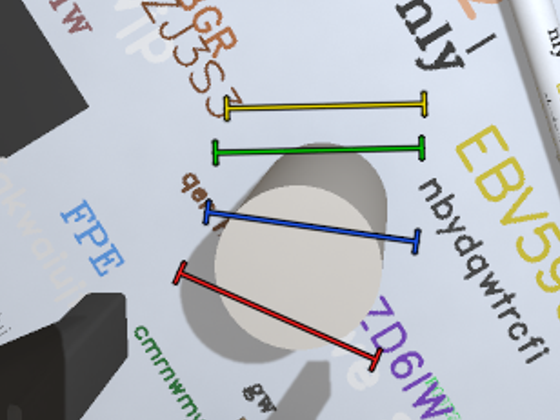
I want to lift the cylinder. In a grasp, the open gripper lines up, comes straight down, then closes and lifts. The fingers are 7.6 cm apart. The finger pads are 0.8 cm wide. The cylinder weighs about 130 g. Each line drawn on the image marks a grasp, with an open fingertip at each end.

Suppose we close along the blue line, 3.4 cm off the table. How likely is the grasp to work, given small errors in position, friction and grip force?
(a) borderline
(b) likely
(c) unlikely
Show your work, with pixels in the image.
Open fingertips: (207, 212) and (416, 241)
Way in: clear.
The fingers overlap it by 3.2 cm from their tips.
Width at the pads: 5.2 cm
Once gripped, the pads press on it head-on.
Weight: about 130 g
Center of mass: (311, 234), 0.3 cm horizontally from the middle of where it's gripped
The pads can hold that.
Answer: b
